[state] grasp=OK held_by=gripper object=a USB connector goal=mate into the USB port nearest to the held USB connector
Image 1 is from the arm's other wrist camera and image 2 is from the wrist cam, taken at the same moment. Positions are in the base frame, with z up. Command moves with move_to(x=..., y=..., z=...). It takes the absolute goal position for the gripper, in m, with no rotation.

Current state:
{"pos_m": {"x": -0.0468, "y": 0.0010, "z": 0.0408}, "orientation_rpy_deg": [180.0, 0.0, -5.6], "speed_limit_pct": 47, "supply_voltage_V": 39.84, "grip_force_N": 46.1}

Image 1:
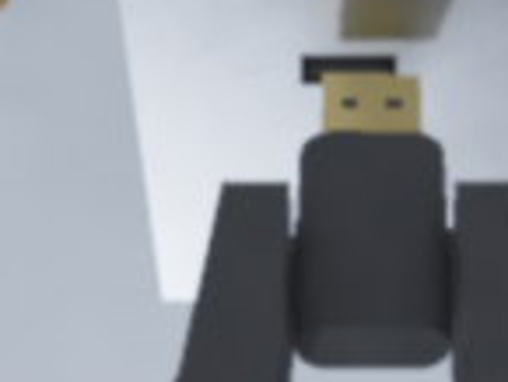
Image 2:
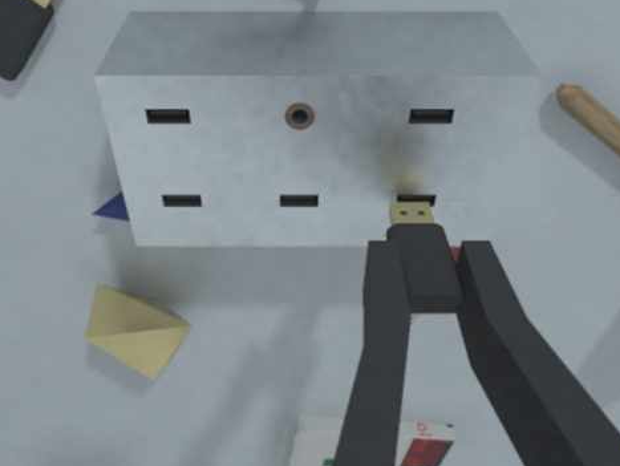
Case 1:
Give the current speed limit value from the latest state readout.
47%

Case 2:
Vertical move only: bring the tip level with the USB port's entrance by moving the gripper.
move_to(x=-0.0468, y=0.0010, z=0.0371)

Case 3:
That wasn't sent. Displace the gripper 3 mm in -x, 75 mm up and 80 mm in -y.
move_to(x=-0.0498, y=-0.0790, z=0.1158)
